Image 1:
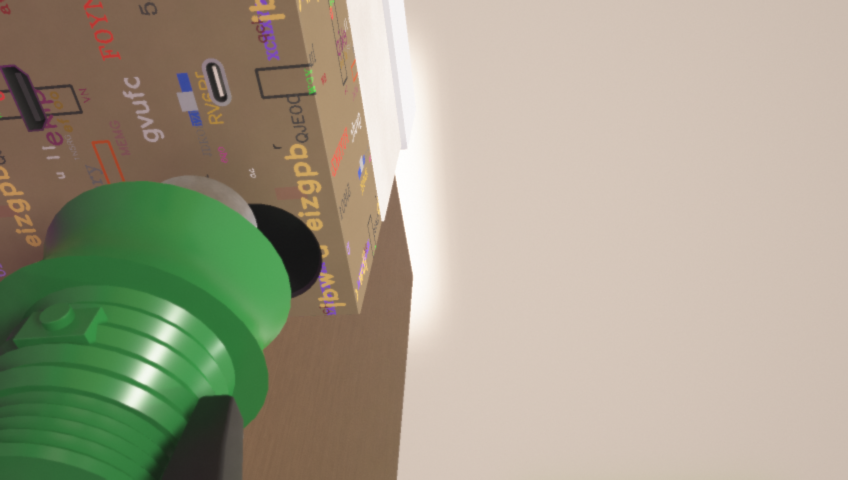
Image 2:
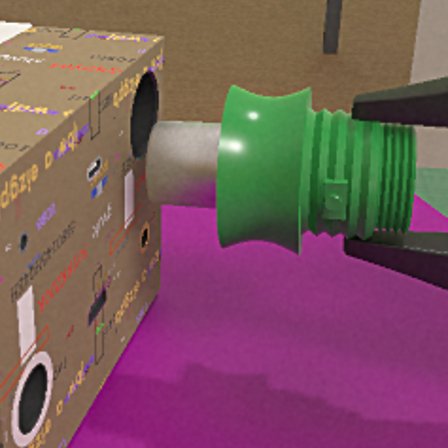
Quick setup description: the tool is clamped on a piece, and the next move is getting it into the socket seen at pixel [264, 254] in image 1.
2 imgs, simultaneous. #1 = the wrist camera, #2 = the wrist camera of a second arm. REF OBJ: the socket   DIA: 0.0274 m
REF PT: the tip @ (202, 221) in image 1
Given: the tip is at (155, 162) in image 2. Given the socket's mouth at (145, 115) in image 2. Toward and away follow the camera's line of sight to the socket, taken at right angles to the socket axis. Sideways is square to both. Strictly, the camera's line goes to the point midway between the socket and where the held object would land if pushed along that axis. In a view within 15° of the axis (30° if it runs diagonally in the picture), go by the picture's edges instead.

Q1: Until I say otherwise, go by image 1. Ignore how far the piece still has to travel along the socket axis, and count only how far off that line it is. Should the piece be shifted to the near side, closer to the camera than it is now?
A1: No
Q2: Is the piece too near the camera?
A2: Yes
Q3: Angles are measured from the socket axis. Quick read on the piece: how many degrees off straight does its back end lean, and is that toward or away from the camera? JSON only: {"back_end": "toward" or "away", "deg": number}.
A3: {"back_end": "away", "deg": 1.9}
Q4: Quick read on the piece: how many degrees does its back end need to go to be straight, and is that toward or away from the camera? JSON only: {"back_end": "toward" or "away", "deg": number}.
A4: {"back_end": "toward", "deg": 1.9}
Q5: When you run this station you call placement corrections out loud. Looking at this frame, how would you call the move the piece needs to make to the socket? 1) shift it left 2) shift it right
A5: 2
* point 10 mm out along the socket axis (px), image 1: (253, 277)
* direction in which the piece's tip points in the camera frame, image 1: [0.02, -0.59, 0.81]
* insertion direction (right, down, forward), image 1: [0.07, -0.53, 0.84]
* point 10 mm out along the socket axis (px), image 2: (175, 119)
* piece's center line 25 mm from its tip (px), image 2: (237, 167)
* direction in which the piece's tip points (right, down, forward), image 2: [-0.95, -0.06, 0.30]
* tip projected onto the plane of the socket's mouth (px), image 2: (129, 158)
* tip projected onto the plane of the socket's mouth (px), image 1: (214, 203)
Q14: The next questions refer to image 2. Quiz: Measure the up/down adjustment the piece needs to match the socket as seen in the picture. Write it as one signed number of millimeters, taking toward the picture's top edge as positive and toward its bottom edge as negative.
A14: +14.0 mm
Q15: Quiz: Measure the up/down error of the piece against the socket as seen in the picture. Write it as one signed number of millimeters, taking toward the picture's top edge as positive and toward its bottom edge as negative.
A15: -14.0 mm
